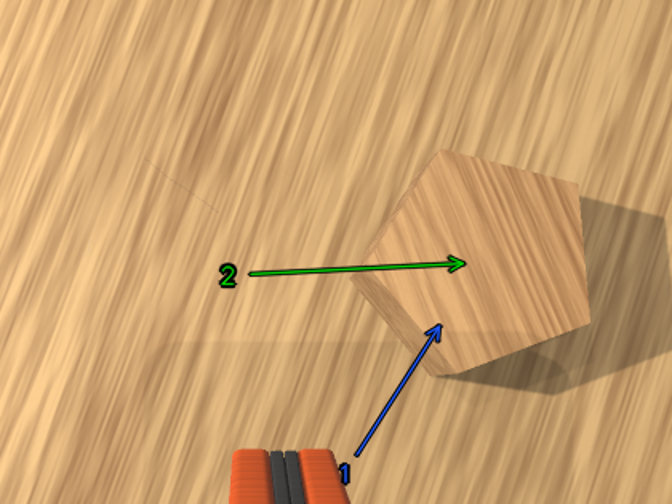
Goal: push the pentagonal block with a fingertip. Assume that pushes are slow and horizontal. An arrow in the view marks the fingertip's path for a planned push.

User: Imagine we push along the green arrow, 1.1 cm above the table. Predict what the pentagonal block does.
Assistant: It slides along with almost no turn.
